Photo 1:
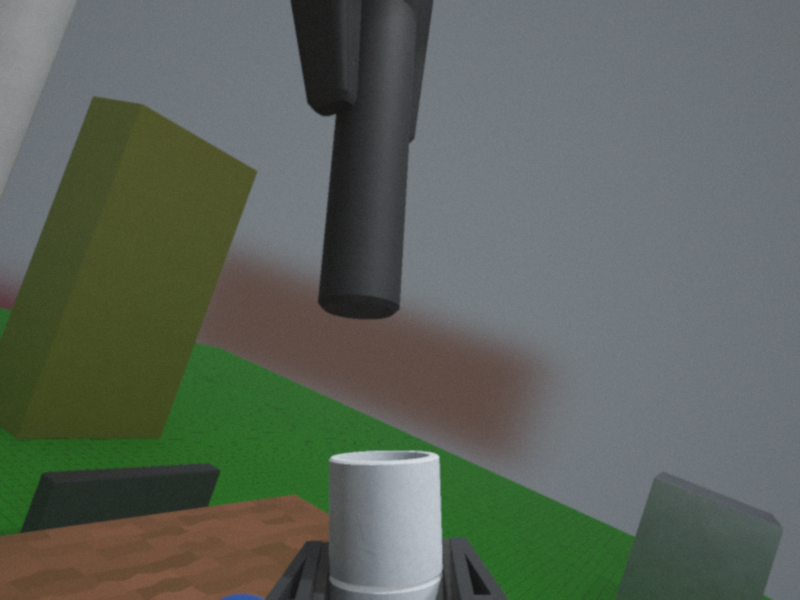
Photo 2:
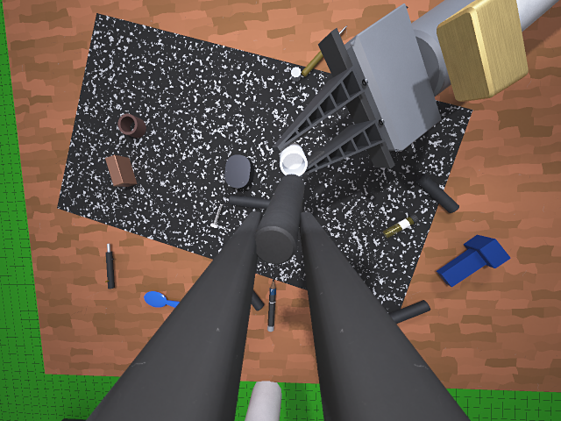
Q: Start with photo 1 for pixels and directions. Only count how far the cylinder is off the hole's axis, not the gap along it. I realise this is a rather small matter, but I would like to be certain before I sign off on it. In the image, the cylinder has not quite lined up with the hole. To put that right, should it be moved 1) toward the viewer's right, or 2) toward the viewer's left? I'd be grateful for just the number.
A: 1

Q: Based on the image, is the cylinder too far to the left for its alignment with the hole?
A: Yes

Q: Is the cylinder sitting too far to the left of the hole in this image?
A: Yes

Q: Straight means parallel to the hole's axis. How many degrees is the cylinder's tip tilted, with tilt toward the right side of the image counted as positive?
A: -4.7°

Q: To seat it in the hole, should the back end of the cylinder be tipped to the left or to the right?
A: left

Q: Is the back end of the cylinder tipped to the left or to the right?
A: right

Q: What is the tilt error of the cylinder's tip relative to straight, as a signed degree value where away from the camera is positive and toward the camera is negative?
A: -6.3°

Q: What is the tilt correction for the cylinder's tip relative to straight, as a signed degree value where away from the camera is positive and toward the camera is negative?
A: +6.3°

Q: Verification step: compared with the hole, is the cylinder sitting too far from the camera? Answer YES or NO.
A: YES

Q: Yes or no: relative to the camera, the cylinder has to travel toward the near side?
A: Yes

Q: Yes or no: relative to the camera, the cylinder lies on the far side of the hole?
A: Yes
